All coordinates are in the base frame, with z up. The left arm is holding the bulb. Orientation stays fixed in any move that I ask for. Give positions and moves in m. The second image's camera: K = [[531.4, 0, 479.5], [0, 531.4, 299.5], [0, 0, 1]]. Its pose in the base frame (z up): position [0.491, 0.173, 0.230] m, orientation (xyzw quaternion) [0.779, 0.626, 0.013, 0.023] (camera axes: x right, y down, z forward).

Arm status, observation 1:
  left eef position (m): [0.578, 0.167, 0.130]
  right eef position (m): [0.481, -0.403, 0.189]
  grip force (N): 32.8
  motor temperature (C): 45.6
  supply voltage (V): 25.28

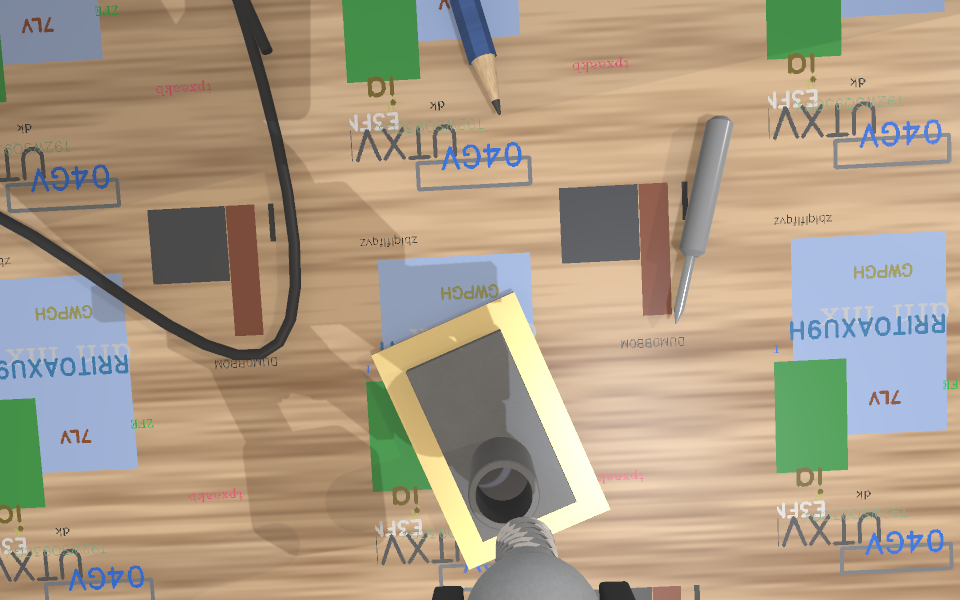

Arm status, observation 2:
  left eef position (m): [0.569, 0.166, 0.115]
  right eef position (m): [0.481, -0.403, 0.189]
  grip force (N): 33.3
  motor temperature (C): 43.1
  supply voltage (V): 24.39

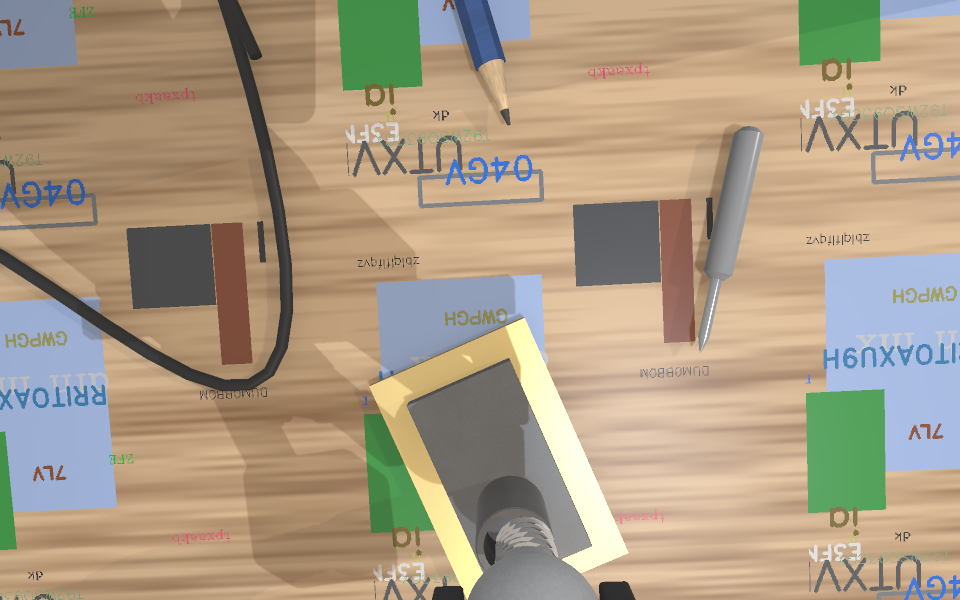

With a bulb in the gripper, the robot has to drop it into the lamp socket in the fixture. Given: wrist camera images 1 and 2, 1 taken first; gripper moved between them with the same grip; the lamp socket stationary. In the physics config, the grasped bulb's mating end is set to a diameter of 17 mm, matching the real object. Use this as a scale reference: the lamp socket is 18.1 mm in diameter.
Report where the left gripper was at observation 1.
[0.578, 0.167, 0.130]
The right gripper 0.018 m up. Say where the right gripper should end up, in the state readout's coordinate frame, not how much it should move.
[0.481, -0.403, 0.207]
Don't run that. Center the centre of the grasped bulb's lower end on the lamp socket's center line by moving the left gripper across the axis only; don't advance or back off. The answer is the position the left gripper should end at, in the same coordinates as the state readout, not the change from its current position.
[0.571, 0.163, 0.115]
